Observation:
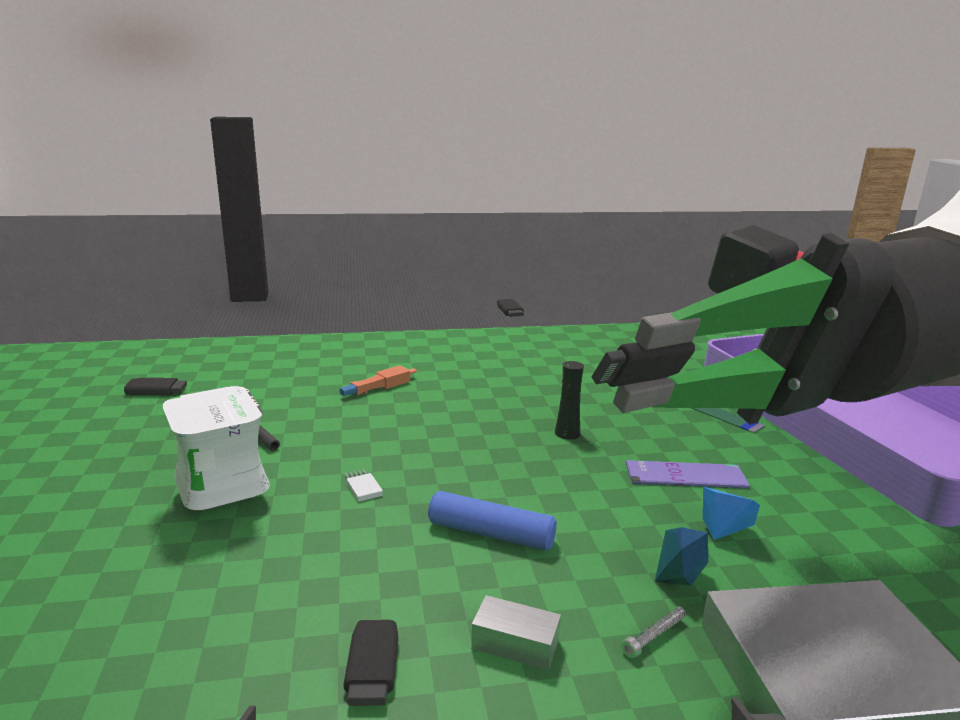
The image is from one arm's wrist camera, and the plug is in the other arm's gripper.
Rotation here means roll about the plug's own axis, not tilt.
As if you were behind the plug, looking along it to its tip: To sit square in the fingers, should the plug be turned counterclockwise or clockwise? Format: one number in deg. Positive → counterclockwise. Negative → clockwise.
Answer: -13
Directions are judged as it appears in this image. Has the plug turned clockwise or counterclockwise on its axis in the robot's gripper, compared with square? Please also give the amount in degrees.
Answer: Clockwise, 13°
